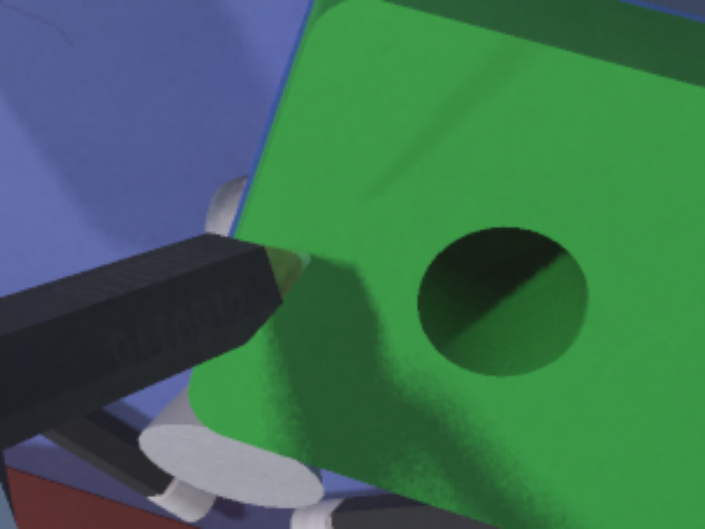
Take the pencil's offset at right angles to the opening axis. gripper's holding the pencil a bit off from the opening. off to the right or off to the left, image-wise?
to the left

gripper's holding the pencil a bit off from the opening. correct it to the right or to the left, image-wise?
to the right

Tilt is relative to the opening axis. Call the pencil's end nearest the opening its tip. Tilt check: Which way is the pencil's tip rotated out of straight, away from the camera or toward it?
The tip is rotated 9.0° away from the camera.

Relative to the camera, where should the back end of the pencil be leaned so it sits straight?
Away from the camera

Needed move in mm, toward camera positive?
-4 mm

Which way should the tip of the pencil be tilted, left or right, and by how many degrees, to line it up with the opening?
Left, 18.9 degrees

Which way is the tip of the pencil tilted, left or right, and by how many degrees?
Right, 18.9 degrees

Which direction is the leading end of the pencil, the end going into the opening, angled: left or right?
right
